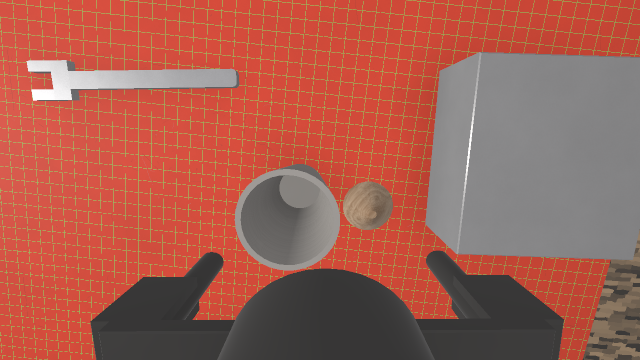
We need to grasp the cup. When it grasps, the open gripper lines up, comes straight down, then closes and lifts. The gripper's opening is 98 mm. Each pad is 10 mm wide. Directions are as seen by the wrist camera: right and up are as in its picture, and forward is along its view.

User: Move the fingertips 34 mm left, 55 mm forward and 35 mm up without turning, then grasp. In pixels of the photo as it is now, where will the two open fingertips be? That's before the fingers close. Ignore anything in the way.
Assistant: (199, 186) and (345, 184)

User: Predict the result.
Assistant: It's held firmly, and lifts cleanly.
